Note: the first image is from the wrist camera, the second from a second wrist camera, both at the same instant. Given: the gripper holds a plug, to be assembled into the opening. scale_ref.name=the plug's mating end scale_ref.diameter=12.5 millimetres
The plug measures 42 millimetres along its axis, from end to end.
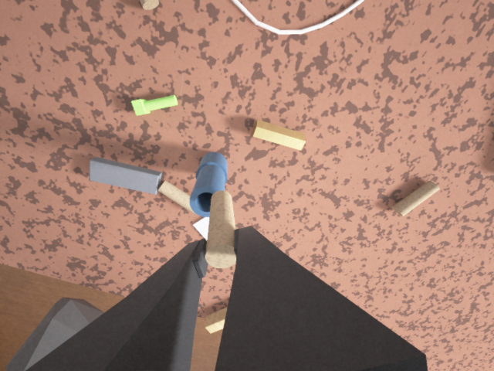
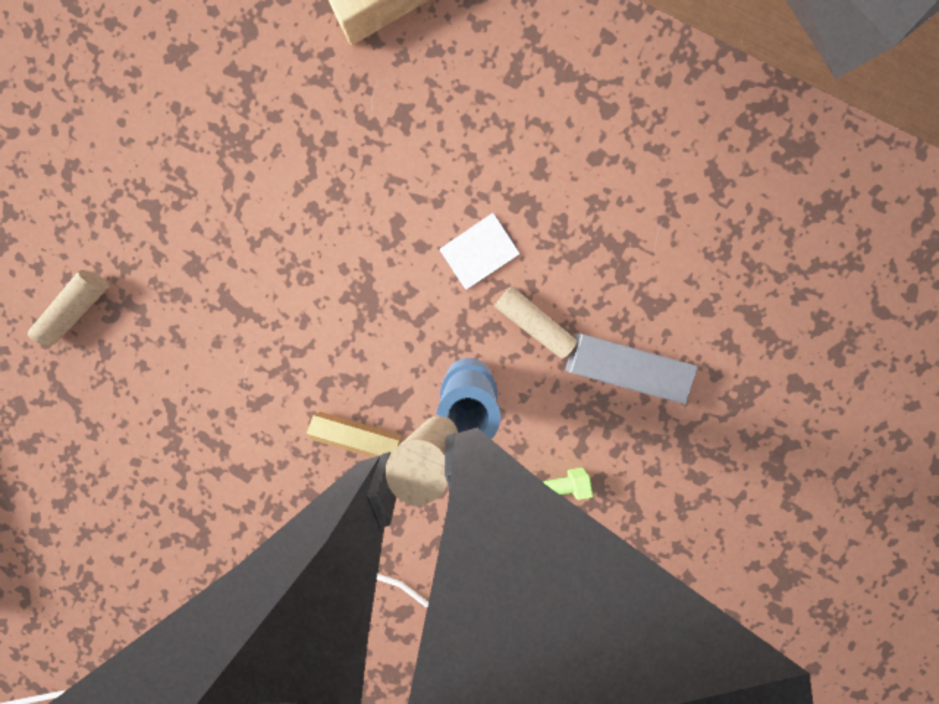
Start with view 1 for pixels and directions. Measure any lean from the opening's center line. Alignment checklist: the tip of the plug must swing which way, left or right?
right

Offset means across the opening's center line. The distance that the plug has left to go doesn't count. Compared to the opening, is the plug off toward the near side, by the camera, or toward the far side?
Toward the near side, 5.6 mm.

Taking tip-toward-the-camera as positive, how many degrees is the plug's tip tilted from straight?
6 degrees

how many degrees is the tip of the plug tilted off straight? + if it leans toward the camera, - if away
+6°

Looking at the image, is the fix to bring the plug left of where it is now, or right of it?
The fix is to bring it left.

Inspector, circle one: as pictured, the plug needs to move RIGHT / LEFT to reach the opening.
Left
